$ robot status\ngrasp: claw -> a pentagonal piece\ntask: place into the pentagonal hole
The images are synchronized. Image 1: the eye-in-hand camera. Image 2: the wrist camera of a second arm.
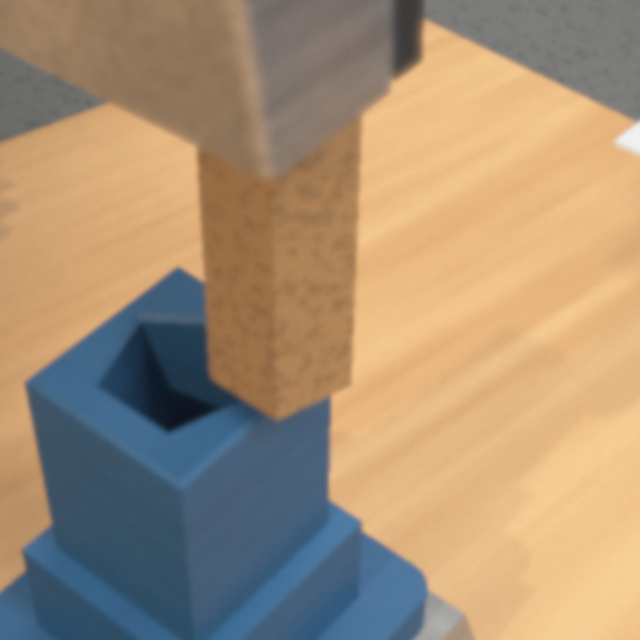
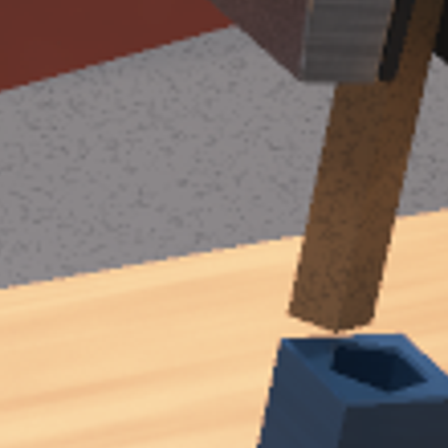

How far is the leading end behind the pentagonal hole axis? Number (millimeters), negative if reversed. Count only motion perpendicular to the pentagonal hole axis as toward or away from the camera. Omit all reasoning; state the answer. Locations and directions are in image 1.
-3.1
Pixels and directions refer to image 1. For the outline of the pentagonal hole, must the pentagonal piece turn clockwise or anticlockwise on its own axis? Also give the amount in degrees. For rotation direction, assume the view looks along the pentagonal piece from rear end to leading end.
0°
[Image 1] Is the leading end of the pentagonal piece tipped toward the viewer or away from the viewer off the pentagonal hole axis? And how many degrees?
0°
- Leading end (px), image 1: [282, 365]
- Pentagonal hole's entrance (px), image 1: [179, 366]
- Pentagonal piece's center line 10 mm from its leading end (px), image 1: [281, 258]
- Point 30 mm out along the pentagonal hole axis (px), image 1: [149, 6]
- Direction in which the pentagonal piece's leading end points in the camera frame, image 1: [0.00, 0.70, 0.72]
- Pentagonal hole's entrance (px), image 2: [376, 365]
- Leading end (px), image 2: [327, 313]
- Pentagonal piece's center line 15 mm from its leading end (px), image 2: [353, 190]
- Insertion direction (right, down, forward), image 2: [-0.18, 0.93, 0.31]
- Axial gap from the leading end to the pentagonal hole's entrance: 2.8 mm
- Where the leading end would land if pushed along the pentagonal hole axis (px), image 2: [322, 335]
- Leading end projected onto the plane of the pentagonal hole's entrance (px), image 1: [282, 392]
